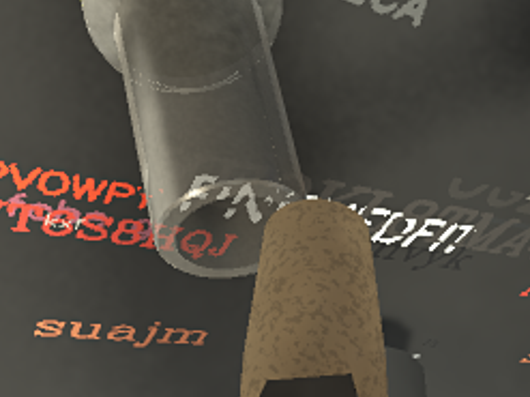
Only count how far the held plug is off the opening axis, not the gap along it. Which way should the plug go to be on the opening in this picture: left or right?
left
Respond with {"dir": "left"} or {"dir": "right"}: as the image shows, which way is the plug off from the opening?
{"dir": "right"}
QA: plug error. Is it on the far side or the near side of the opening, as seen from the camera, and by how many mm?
Near side, 9 mm
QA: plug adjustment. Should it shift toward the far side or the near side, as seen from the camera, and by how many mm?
Far side, 9 mm
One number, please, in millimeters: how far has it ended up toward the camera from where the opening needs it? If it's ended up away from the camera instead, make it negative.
+9 mm
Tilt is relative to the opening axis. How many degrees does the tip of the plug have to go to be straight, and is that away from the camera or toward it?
8°, toward the camera
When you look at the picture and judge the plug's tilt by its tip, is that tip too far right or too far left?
The tip is too far right.
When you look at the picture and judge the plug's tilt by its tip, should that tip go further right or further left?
The tip should go further left.
